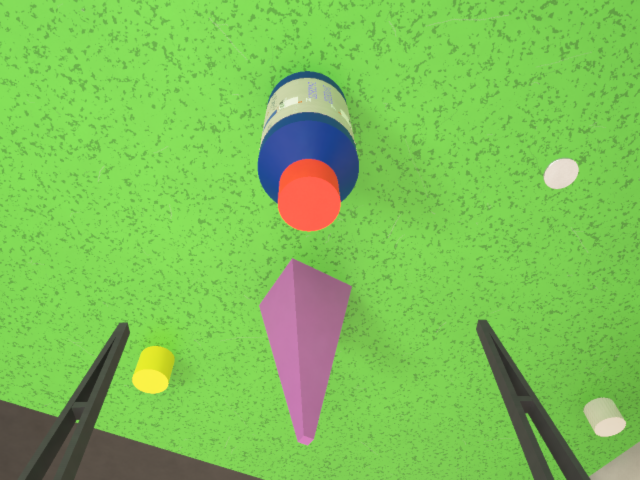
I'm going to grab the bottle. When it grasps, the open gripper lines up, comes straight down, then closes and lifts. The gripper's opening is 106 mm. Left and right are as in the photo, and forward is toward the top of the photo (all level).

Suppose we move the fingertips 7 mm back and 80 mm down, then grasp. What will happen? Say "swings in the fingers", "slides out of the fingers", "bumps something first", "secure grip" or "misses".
misses
